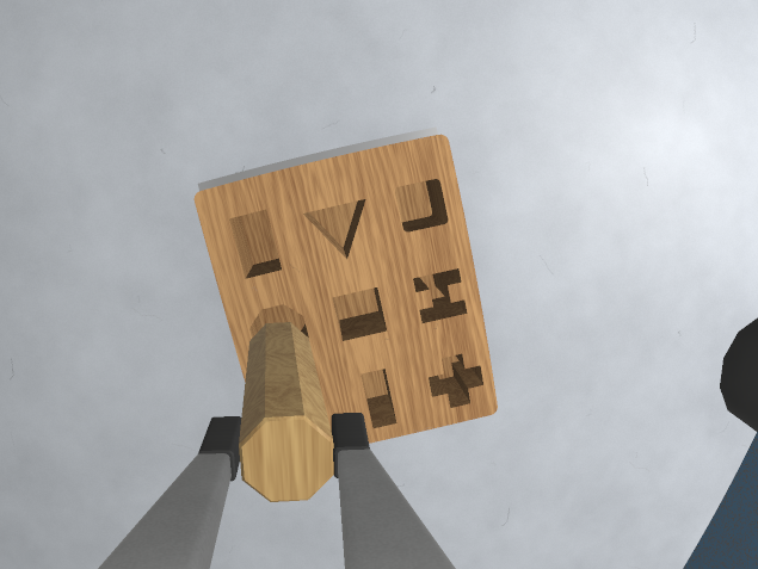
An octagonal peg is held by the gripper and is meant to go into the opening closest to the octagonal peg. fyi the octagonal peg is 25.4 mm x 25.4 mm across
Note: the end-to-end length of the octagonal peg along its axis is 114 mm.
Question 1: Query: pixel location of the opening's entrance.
(279, 333)

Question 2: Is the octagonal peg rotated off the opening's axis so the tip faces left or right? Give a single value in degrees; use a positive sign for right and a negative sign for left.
-3

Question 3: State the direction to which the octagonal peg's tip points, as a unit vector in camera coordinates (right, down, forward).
[-0.06, -0.30, 0.95]

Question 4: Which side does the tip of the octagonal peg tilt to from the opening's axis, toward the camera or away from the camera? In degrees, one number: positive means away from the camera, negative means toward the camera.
+2

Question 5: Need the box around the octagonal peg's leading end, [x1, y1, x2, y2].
[251, 323, 307, 377]

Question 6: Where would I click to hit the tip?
(279, 350)

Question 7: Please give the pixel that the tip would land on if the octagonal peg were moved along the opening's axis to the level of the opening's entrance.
(282, 337)

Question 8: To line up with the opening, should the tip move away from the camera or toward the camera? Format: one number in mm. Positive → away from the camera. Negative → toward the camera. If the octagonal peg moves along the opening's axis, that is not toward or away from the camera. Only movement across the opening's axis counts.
-1.5

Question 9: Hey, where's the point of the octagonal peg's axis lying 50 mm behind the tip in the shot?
(282, 387)

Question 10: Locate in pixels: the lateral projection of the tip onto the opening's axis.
(276, 346)

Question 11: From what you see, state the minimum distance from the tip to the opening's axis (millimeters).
2.2 mm
